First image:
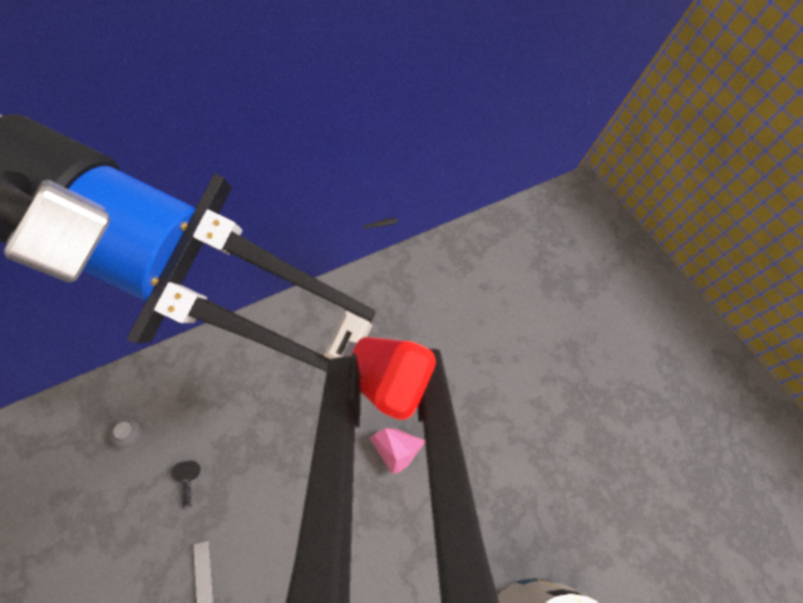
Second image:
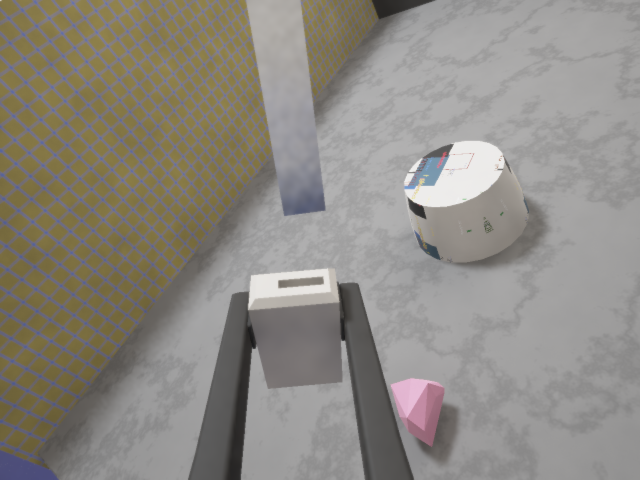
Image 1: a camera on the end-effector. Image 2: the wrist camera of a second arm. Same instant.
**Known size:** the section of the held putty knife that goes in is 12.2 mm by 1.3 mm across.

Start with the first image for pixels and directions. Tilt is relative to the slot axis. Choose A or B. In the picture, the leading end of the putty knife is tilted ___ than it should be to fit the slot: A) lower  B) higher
B

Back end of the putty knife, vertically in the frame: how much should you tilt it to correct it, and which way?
2°, up

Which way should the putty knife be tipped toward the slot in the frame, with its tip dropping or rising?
dropping

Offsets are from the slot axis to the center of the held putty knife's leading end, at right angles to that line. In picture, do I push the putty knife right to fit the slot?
No

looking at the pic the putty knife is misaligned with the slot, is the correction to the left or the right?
to the left

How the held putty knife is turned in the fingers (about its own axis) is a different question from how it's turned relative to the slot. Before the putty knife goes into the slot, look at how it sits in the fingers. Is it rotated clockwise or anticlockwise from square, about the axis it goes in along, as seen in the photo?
It's rotated clockwise from square.

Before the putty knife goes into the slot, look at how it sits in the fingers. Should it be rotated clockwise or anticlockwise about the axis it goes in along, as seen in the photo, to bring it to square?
It should be rotated anticlockwise.

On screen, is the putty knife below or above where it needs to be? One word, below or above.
below

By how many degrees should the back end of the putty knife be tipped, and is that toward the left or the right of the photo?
10°, toward the left.

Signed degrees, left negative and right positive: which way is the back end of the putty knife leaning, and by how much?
+10°
